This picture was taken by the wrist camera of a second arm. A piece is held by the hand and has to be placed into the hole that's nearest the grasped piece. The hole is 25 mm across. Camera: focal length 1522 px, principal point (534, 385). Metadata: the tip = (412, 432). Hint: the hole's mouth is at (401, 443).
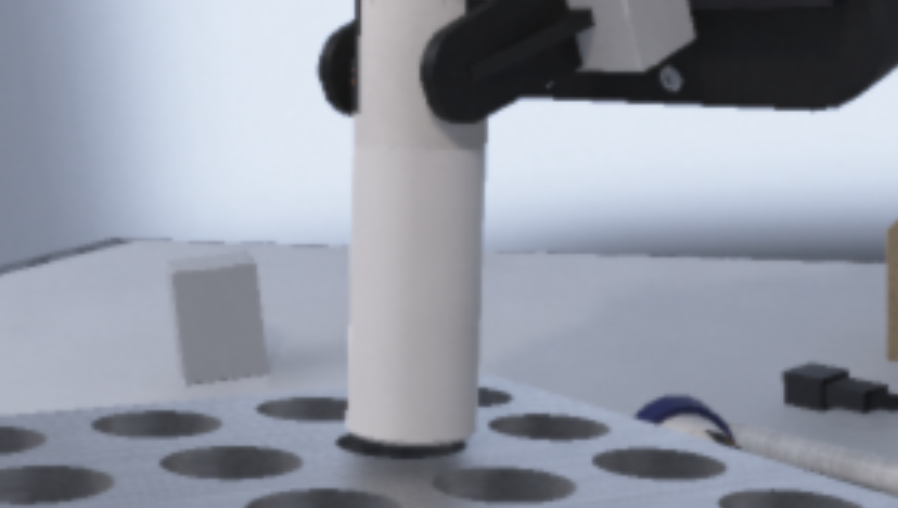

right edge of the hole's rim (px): (467, 444)
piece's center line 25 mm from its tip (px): (415, 301)
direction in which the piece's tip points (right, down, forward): [-0.04, 0.98, 0.19]
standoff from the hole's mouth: 2.5 mm
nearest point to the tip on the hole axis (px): (402, 430)
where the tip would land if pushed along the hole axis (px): (411, 445)
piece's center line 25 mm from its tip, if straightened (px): (415, 301)
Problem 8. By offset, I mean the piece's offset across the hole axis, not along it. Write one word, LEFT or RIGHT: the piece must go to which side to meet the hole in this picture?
LEFT
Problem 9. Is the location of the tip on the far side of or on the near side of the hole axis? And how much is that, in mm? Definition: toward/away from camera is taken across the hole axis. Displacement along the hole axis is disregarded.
Unclear from this view: probably between 10.0 mm to the near side and 2.0 mm to the far side. I'd look again from closer, or from another side.
